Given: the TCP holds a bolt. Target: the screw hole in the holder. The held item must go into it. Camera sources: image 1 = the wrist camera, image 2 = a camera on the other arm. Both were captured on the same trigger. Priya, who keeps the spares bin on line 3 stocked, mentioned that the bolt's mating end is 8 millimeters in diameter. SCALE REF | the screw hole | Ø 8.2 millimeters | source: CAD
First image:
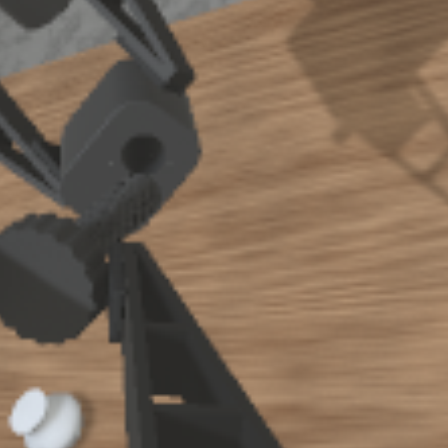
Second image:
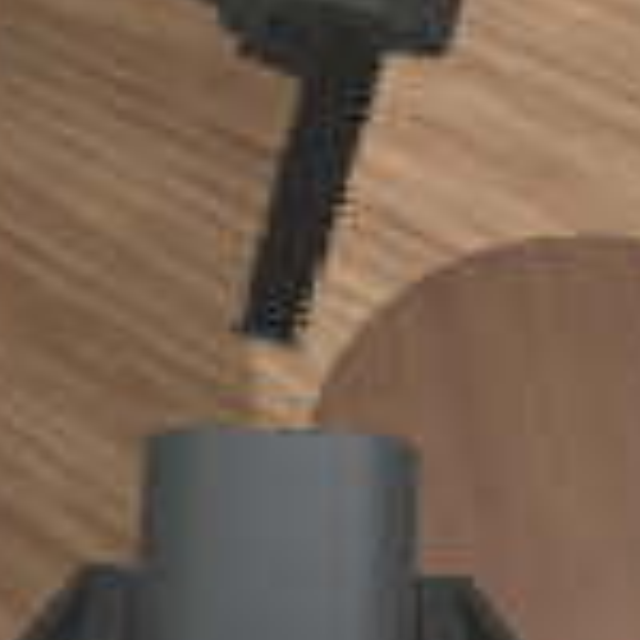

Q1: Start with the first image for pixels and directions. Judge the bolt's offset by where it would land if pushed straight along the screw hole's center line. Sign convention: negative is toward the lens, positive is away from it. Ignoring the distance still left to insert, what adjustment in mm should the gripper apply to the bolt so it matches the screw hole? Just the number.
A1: -2
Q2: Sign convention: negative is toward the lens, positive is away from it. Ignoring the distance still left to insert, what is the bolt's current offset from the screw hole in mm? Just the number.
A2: 2
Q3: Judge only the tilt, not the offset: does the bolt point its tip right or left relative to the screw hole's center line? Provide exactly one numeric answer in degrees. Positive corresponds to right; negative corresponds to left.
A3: 25
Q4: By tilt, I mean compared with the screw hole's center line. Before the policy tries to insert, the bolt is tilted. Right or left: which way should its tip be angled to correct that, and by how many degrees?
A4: Left, 25 degrees
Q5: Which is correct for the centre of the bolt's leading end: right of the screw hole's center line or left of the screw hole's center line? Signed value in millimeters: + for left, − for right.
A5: 1
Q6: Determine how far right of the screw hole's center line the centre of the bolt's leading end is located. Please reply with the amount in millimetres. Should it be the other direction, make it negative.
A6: -1
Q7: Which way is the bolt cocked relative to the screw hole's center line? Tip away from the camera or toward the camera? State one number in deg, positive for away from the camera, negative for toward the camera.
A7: 6
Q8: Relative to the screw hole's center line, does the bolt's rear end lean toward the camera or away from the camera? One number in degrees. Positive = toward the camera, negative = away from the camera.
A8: 6
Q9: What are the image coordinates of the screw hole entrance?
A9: (143, 155)
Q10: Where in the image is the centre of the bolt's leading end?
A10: (140, 193)
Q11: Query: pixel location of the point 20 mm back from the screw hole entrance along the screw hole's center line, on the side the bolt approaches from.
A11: (149, 201)
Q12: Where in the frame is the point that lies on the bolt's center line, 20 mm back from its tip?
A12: (91, 237)
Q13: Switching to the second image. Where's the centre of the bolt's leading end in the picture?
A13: (265, 341)
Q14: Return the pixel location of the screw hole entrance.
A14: (239, 461)
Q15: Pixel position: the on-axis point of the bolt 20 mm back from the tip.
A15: (321, 148)
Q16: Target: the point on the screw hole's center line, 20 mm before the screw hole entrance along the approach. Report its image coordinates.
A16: (248, 274)
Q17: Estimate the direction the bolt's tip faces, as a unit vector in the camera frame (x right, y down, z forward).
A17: [-0.27, 0.96, -0.01]
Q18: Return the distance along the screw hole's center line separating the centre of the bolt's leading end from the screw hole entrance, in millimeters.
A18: 13
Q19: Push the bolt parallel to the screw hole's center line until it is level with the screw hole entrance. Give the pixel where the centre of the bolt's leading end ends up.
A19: (260, 462)
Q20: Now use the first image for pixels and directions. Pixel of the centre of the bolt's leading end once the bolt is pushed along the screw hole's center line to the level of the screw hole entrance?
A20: (137, 163)
